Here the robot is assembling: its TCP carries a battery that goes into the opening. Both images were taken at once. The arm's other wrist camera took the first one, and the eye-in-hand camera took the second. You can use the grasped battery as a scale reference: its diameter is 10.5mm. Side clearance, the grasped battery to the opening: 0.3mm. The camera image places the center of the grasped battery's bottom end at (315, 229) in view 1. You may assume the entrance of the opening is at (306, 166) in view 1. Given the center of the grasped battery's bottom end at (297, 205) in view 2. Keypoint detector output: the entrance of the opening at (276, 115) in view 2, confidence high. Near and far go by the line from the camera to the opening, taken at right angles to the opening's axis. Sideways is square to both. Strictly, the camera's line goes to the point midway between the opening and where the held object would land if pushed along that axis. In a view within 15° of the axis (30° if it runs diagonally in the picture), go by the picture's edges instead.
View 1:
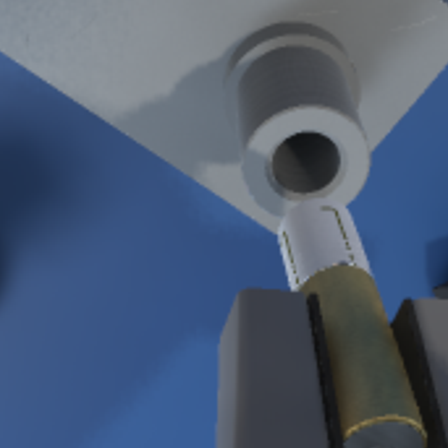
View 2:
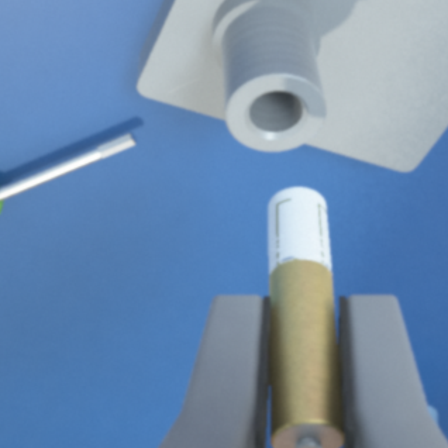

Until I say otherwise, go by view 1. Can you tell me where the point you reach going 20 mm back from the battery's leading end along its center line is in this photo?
(341, 317)
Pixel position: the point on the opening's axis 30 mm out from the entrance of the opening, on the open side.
(327, 273)
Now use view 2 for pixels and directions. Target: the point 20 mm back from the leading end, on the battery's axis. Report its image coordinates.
(301, 297)
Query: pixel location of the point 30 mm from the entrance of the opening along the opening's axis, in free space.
(291, 227)
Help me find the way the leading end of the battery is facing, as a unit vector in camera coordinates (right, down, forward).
[-0.04, -0.62, 0.78]
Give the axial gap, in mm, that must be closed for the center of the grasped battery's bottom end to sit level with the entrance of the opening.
22.9 mm
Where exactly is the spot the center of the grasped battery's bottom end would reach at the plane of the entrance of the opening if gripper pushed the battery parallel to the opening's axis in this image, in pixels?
(284, 123)
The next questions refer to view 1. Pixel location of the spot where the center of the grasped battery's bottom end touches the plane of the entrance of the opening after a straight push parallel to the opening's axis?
(300, 151)
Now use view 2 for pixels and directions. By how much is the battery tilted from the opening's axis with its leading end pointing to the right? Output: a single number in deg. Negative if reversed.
4
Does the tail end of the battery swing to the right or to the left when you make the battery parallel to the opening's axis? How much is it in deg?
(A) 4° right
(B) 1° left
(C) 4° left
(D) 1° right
A
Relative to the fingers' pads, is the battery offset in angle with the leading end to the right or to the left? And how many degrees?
2° left
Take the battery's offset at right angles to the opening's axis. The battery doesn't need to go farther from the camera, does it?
No, it doesn't.
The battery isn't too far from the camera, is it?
Yes, it is.
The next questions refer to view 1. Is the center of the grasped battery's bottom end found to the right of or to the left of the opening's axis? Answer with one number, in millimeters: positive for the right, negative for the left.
-0.6
